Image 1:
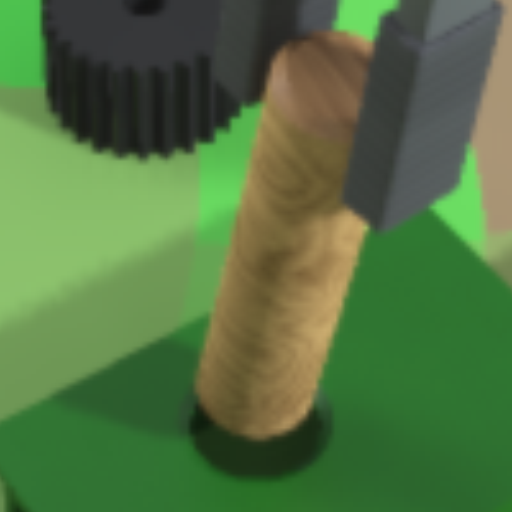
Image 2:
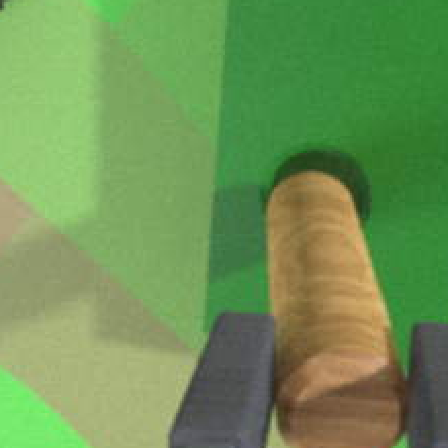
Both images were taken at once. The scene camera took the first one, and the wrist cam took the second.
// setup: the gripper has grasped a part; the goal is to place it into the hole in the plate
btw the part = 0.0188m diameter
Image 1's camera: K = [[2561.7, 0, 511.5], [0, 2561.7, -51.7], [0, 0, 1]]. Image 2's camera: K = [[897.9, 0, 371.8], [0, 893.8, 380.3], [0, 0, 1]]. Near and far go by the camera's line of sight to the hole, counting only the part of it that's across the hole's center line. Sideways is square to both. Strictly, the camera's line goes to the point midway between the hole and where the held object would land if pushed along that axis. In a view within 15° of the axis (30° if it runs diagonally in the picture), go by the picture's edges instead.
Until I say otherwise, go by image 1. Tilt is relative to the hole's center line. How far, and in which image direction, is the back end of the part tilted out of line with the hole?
7° to the right
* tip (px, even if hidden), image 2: (310,211)
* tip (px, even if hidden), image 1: (254,390)

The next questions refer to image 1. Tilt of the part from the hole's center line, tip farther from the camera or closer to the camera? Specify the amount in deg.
9° farther
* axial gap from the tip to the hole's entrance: 8 mm
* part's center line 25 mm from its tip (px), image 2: (317,253)
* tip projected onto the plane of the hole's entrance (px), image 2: (315,201)
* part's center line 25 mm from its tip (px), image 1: (276,310)

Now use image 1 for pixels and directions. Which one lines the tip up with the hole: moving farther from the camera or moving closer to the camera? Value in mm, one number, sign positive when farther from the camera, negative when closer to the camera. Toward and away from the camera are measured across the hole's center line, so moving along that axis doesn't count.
0

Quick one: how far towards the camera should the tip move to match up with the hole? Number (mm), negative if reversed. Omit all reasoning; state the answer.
0
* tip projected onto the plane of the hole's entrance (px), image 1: (253,421)
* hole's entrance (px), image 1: (255,420)
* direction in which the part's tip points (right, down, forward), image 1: [-0.21, 0.62, 0.75]
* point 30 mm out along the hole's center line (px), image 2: (294,243)
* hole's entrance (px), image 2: (315,198)
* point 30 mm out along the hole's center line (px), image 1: (258,300)
